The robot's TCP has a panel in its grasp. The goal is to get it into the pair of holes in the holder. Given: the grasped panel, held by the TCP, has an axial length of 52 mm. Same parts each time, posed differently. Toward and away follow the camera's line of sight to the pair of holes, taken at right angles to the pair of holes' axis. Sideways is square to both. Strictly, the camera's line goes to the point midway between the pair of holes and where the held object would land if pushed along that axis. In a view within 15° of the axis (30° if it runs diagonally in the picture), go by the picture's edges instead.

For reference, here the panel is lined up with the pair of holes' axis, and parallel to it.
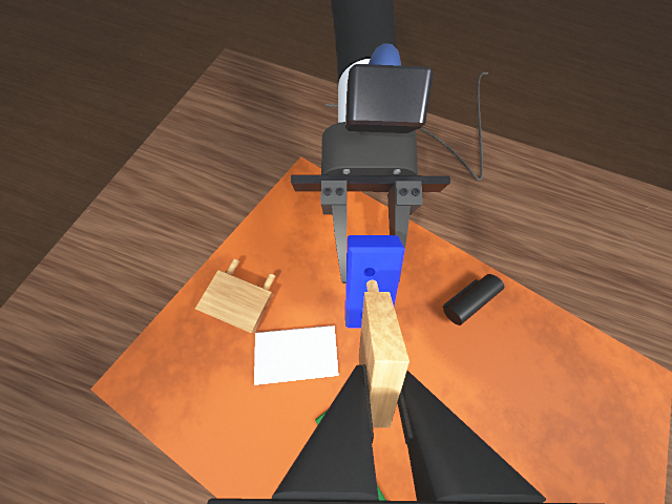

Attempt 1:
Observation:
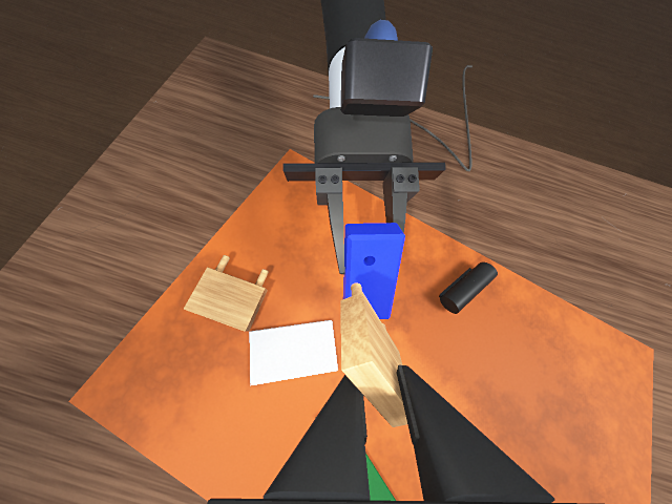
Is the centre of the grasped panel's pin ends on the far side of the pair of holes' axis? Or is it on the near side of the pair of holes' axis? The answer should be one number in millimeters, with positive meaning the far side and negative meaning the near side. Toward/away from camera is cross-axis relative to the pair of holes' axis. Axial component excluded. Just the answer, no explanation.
7.8
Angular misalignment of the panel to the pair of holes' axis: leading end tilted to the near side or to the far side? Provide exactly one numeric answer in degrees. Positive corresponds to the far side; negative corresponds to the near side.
1
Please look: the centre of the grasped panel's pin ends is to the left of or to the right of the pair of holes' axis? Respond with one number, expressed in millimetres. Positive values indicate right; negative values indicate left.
-2.1
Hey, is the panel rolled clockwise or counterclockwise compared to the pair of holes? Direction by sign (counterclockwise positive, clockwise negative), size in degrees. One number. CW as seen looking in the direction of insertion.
28
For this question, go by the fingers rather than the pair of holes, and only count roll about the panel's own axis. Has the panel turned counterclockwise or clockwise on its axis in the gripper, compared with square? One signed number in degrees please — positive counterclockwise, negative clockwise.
28
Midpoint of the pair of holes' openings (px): [367, 285]
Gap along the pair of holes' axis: 10.9 mm

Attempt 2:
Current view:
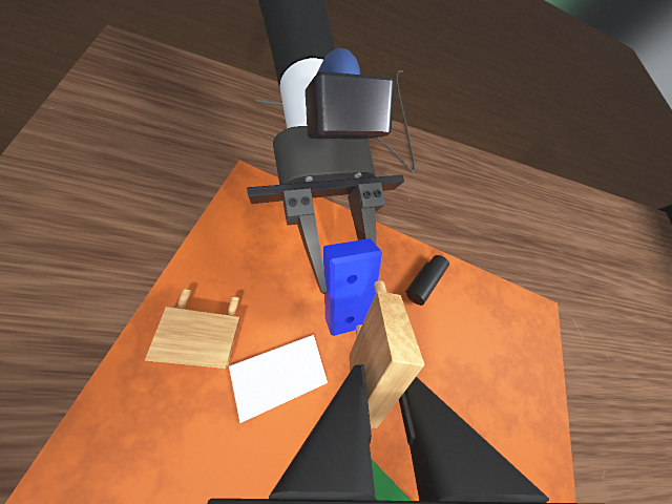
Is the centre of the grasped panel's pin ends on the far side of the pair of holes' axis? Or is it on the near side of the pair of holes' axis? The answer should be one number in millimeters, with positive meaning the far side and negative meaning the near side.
-1.4
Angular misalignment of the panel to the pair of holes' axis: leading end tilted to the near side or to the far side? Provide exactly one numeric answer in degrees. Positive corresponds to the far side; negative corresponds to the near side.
9
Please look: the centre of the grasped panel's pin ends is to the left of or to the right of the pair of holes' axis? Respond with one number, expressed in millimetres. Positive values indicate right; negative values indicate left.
8.3
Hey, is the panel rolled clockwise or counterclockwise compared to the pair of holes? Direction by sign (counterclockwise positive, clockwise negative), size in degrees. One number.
-13
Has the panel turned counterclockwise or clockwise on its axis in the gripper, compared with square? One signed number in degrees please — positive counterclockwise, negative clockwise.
-13
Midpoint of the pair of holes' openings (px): [350, 301]
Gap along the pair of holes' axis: 12.1 mm

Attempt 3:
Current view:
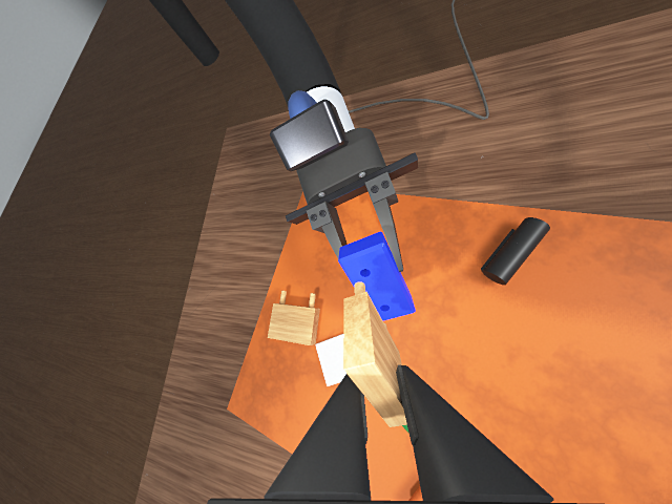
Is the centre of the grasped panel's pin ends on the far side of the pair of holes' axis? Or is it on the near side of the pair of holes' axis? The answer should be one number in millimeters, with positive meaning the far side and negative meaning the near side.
-10.2
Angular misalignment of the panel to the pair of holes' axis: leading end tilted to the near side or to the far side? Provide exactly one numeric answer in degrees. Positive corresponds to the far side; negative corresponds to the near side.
1
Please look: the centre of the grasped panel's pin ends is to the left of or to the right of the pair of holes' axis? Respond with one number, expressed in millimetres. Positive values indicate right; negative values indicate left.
-3.6
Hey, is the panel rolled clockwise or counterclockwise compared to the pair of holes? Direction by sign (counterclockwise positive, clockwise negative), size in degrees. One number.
-2
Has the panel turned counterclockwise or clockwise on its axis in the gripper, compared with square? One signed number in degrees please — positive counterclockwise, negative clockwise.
26
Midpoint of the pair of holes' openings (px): [375, 291]
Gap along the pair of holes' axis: 23.4 mm

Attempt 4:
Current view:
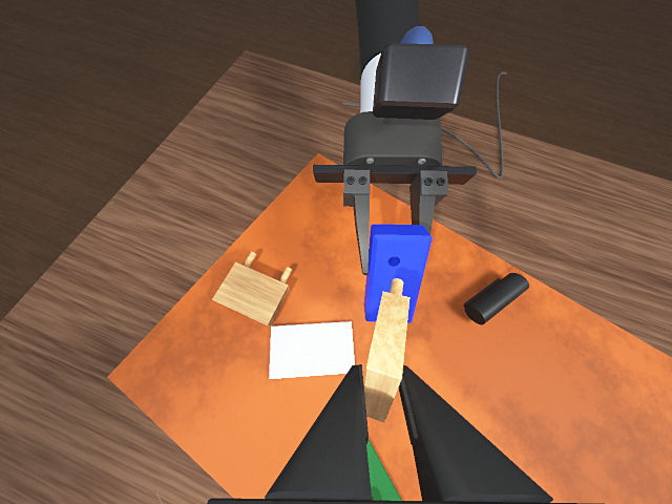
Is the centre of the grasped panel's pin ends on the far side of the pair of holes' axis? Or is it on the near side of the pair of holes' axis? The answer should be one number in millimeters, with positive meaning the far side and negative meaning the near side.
2.5
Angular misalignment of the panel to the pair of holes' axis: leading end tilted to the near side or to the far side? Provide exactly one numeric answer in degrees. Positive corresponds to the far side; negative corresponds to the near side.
-5
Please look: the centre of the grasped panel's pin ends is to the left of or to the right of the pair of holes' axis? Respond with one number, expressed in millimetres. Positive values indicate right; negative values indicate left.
-0.8
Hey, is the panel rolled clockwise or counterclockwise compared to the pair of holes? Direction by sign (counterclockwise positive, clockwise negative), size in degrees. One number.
0
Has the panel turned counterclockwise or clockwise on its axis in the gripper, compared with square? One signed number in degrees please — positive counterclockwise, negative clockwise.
2
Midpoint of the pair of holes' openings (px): [390, 286]
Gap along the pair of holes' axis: 12.4 mm

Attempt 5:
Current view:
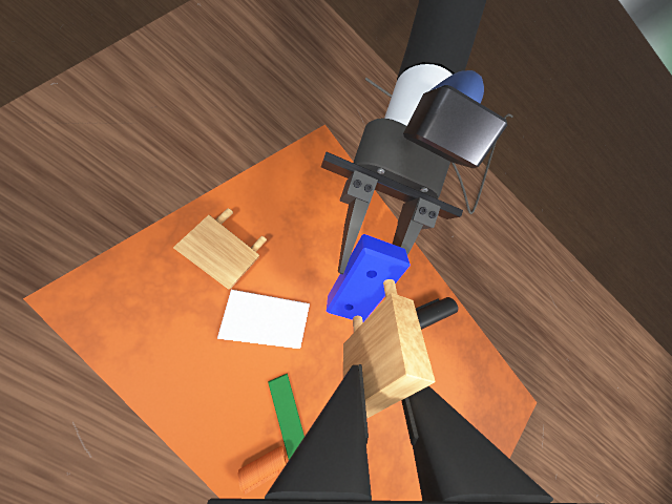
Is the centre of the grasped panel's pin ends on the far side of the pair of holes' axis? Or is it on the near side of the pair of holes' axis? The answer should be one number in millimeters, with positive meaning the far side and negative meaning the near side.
-11.7
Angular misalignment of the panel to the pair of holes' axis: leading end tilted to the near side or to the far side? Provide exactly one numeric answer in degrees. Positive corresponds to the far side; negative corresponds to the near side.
-1
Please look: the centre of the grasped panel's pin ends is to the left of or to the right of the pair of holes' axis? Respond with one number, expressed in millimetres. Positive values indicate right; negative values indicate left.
7.5
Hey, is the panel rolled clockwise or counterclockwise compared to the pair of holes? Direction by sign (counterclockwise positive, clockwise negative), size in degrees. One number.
-3
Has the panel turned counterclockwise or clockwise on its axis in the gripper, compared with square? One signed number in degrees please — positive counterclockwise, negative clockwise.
-24
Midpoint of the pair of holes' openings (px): [359, 291]
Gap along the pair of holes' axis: 18.5 mm

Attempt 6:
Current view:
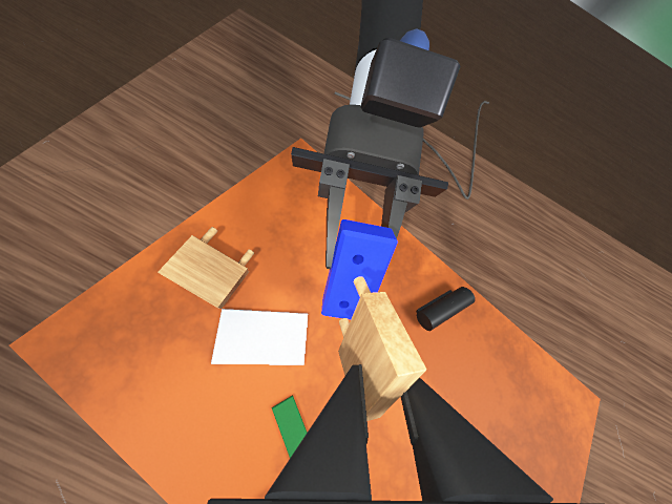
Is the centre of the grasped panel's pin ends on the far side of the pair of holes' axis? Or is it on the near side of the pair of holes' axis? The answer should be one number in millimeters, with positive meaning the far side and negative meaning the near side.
2.8
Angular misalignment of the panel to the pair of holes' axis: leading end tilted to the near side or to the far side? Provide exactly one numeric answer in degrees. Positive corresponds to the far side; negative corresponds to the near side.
-11
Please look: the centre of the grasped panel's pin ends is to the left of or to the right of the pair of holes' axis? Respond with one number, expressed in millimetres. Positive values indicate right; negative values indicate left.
-1.0
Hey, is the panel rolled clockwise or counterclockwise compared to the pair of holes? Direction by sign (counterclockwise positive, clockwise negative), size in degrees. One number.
1
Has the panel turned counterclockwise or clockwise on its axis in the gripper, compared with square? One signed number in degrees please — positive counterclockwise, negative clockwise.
-12
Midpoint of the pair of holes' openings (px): [350, 283]
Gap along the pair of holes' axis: 13.1 mm

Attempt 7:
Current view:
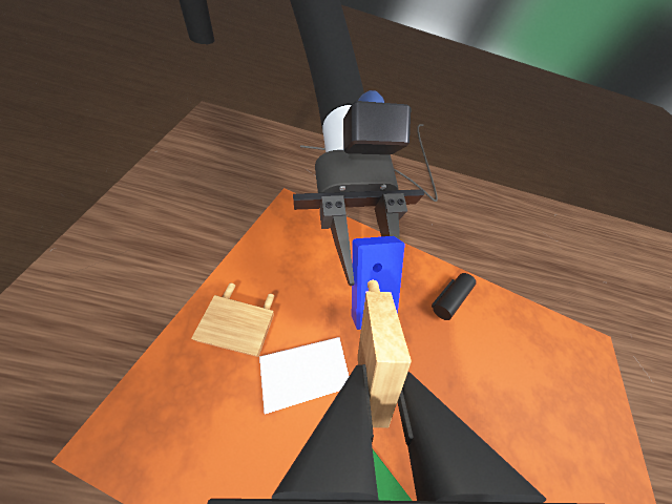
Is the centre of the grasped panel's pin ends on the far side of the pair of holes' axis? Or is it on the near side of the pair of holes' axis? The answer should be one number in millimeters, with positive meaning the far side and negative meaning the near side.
-9.1
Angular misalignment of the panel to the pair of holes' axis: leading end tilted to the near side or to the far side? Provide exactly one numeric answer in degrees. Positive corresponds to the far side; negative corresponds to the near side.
-4
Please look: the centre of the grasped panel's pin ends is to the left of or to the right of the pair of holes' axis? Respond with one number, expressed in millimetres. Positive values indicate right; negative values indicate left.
-9.4
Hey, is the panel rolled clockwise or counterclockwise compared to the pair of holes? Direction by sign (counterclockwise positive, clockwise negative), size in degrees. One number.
-2
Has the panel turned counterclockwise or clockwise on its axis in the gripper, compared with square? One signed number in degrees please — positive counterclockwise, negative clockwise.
-2
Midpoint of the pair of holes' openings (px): [376, 291]
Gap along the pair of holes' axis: 21.8 mm
